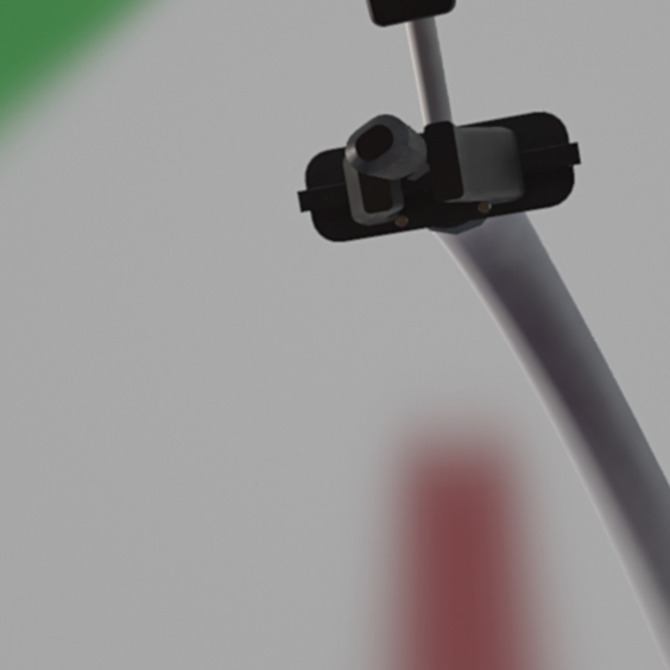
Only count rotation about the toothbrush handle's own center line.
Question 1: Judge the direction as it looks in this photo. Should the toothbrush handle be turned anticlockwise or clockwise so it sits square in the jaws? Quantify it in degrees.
26 deg clockwise
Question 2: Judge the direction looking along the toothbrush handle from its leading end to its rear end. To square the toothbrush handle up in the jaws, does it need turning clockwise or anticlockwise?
clockwise
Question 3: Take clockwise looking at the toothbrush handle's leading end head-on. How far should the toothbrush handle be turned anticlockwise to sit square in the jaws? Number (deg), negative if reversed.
-26
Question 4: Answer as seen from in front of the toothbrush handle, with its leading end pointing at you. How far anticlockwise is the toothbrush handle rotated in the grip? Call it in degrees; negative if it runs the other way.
26
